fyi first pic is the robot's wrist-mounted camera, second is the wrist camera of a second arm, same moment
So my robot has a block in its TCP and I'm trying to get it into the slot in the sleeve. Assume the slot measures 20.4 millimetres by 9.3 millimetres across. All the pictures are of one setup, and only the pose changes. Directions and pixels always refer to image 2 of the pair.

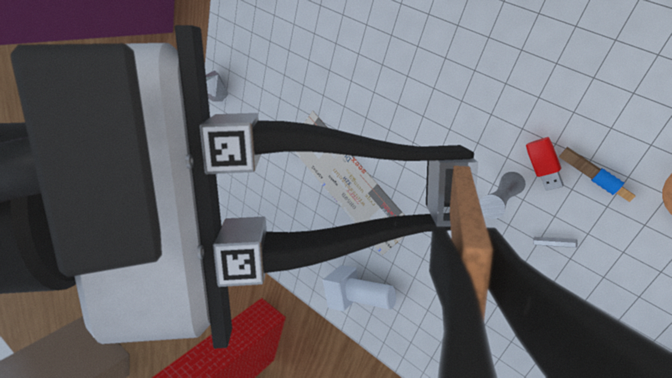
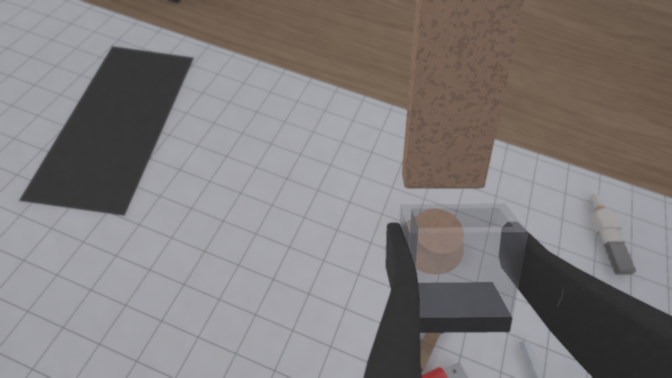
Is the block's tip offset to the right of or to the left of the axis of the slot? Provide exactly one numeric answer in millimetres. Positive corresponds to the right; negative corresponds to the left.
-5
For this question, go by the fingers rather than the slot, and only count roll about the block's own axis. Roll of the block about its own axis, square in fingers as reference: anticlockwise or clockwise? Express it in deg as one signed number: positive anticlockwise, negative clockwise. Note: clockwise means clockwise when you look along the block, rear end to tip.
0
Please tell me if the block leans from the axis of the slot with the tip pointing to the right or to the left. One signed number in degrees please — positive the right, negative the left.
-3
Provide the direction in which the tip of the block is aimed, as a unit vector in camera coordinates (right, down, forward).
[0.01, 0.83, 0.56]
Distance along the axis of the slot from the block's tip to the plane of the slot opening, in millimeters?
9 mm

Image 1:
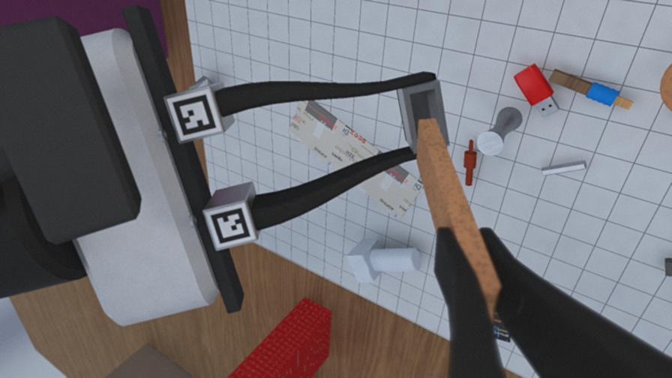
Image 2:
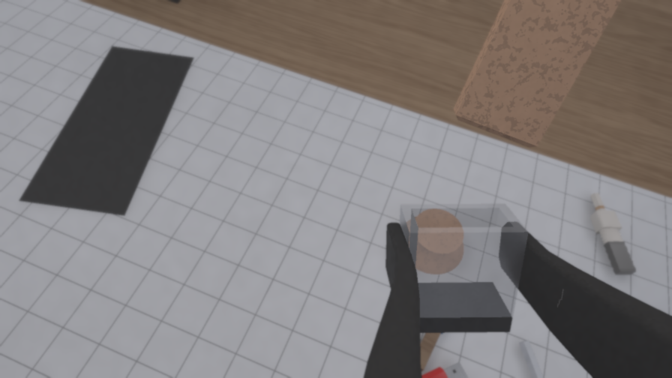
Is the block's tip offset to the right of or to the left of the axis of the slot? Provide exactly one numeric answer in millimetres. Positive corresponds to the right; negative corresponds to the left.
4
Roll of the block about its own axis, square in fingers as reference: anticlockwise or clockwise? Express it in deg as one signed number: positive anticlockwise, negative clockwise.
4
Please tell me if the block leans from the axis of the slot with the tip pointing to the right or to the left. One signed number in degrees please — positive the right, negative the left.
-19
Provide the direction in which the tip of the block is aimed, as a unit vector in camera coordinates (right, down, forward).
[-0.33, 0.85, 0.41]
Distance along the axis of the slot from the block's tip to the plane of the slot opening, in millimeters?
21 mm

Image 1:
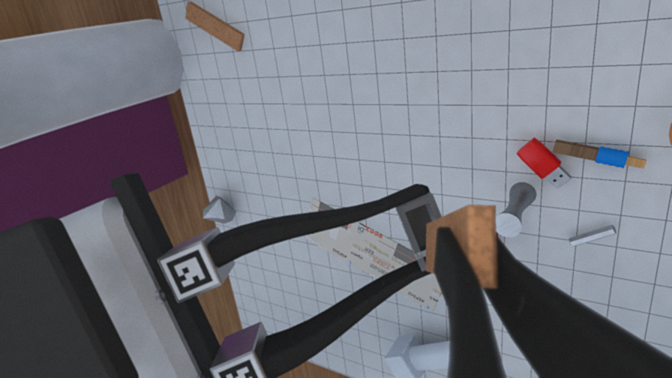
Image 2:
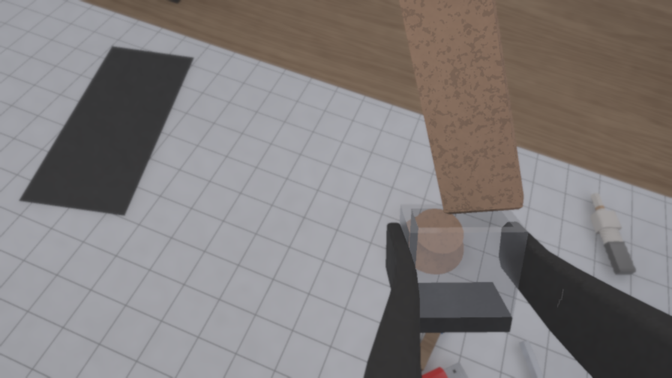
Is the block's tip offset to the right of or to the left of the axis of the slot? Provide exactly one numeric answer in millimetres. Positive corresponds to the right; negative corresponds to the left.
5
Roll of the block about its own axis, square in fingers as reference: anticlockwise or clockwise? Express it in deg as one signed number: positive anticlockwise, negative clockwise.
-1
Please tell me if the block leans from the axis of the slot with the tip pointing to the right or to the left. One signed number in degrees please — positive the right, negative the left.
15
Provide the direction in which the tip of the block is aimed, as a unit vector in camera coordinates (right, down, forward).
[0.26, 0.91, 0.31]
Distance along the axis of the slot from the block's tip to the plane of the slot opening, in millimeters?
2 mm

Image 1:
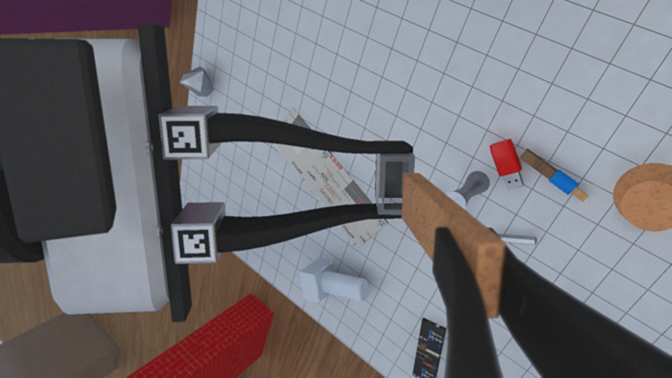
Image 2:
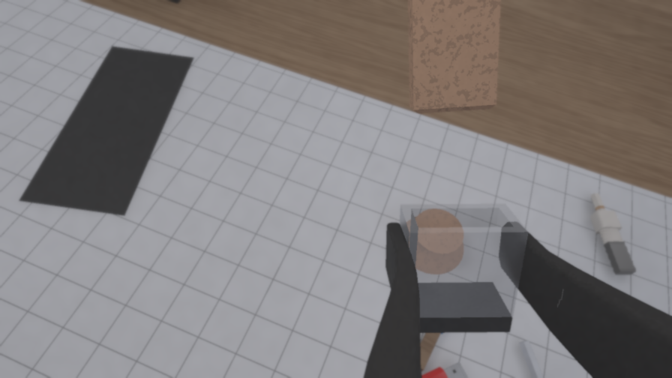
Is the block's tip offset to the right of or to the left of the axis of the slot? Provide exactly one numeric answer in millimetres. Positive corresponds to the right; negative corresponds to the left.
-4
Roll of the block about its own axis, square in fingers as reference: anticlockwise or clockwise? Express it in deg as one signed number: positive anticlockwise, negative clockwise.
0
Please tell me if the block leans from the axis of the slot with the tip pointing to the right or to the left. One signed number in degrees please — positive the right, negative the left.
5
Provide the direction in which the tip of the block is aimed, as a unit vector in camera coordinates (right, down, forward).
[0.07, 0.95, 0.30]
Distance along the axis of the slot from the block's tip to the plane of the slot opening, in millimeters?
24 mm

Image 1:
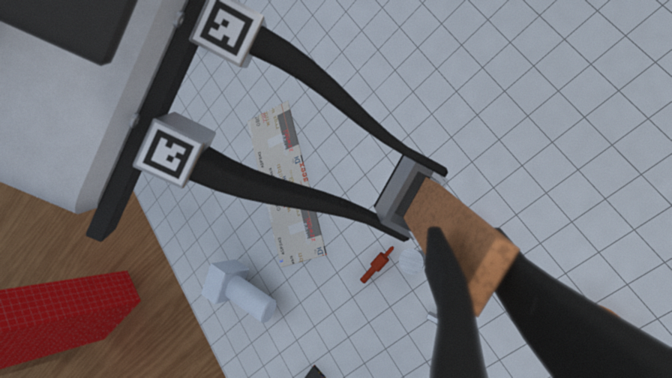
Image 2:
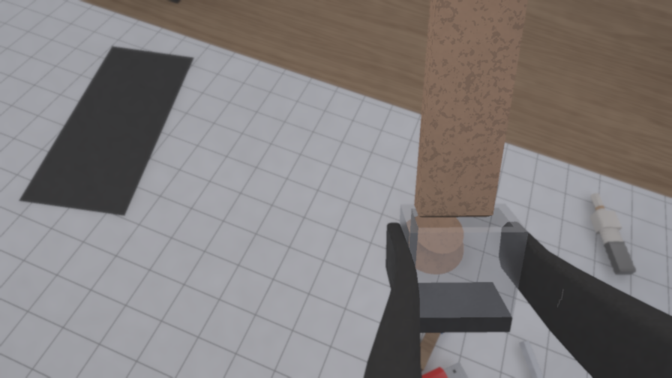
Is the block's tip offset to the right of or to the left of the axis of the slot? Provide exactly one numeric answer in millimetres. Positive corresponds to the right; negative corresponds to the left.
-2
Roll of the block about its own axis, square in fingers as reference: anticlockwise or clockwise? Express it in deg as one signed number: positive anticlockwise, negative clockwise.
-27
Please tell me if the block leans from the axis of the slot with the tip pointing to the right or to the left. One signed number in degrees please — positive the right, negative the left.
-1
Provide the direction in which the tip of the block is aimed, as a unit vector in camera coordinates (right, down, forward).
[0.00, 0.91, 0.41]
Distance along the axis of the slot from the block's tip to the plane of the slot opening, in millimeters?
0 mm
